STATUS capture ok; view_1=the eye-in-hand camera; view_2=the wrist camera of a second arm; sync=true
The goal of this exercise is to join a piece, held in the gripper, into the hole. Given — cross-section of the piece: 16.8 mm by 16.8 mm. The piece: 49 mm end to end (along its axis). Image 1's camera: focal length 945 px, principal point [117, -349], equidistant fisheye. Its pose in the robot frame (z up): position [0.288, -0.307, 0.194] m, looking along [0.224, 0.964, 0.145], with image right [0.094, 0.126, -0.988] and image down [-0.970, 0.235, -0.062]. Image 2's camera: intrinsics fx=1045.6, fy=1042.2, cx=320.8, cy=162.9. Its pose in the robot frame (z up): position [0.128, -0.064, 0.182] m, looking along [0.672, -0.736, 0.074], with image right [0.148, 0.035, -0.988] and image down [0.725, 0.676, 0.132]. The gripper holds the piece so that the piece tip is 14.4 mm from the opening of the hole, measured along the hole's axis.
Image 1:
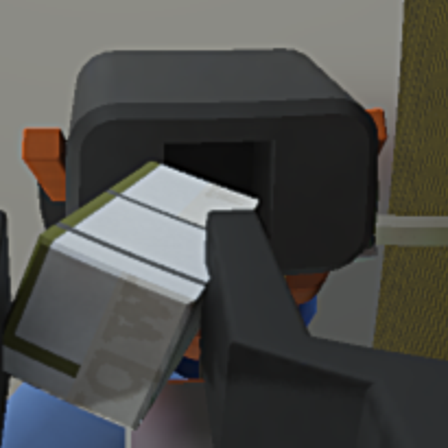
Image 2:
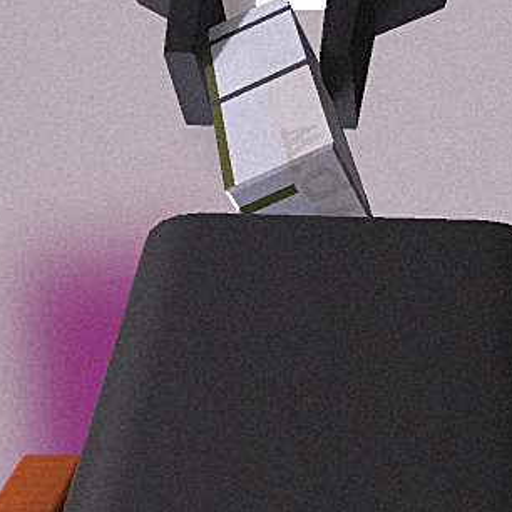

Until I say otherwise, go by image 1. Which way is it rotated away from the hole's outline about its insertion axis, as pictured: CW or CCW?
CW
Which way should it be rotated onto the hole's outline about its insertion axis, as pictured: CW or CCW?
CCW
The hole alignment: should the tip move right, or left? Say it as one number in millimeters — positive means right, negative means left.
+6.5
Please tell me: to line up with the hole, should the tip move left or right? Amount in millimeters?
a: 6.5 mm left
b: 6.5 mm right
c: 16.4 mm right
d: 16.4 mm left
b
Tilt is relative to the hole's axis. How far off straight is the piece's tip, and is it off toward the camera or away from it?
12°, away from the camera
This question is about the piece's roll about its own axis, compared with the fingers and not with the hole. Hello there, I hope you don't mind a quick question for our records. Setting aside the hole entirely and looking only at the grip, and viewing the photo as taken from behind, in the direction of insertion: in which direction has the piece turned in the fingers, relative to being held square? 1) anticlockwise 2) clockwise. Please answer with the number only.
2
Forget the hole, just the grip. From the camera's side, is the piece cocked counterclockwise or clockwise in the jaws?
clockwise
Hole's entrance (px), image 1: [218, 192]
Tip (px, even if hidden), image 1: [185, 230]
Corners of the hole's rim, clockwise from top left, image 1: [164, 143], [275, 140], [271, 239], [161, 242]
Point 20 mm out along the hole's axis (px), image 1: [234, 237]
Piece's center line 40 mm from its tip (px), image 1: [110, 312]
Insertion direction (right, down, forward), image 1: [-0.01, 0.22, 0.97]
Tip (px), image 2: [302, 210]
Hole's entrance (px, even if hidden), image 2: [339, 292]
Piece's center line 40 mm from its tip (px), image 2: [267, 73]
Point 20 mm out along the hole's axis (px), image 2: [351, 187]
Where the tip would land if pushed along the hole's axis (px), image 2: [290, 287]
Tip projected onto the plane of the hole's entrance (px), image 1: [177, 198]
